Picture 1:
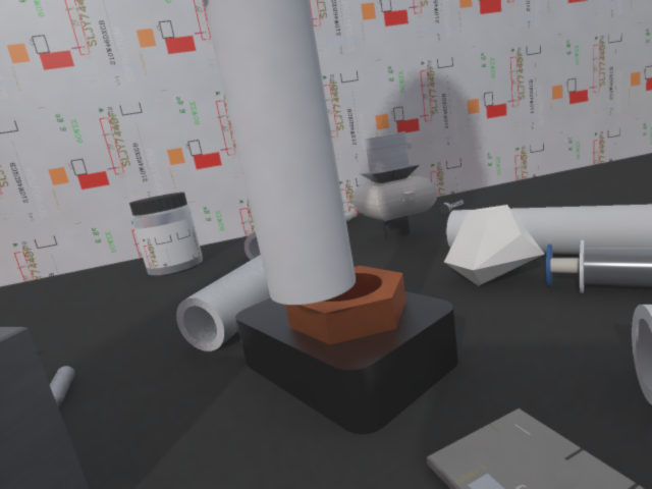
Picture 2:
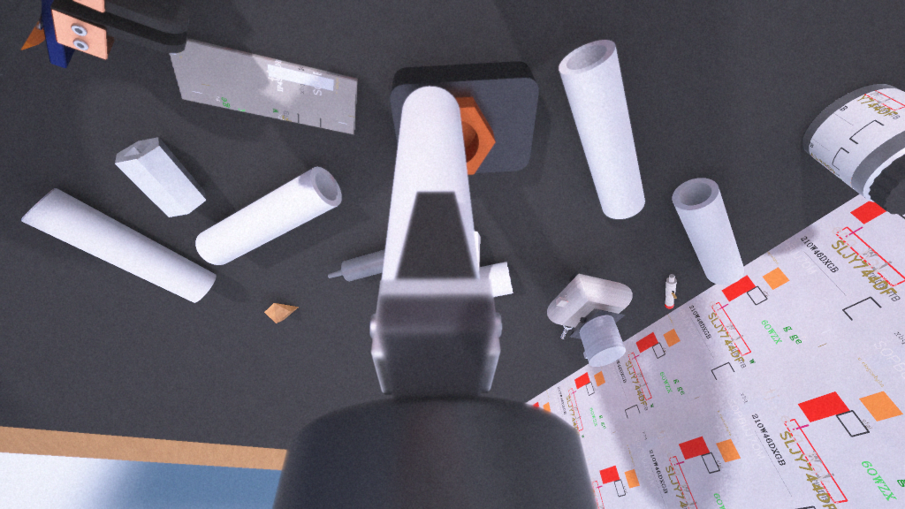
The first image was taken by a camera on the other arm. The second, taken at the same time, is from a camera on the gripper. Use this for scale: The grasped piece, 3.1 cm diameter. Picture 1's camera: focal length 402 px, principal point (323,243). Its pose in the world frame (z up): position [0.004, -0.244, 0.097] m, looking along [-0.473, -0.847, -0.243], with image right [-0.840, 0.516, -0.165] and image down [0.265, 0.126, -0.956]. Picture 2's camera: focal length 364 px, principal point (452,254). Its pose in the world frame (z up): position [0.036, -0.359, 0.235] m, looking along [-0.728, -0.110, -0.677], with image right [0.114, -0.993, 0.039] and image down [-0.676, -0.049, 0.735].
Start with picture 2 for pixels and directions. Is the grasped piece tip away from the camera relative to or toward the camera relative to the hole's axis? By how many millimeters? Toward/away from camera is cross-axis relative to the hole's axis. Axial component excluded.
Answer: toward, 23.7 mm

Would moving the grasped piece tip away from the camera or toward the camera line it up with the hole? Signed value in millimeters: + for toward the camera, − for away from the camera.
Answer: -23.7

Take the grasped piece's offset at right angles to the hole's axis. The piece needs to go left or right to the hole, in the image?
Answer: Right

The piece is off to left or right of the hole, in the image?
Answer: Left
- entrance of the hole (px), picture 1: (344,286)
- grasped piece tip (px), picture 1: (312,285)
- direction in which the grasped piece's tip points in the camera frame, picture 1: [0.18, 0.95, 0.25]
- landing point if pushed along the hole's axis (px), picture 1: (317,313)
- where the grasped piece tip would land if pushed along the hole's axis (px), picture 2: (431,106)
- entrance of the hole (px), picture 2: (452,144)

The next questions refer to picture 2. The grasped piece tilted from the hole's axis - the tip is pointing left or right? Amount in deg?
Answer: 0°
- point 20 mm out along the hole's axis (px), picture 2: (454,163)
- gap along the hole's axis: 10.9 mm
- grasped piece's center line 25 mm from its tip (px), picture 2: (431,139)
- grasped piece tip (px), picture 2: (431,116)
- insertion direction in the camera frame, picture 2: [-0.04, -0.74, 0.68]
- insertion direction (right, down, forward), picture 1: [0.16, 0.96, 0.24]
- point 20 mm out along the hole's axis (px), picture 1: (337,240)
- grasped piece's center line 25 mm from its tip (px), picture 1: (299,218)

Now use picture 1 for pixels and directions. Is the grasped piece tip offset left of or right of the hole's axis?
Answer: left

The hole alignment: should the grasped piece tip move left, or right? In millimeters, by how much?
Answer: right, 12.1 mm
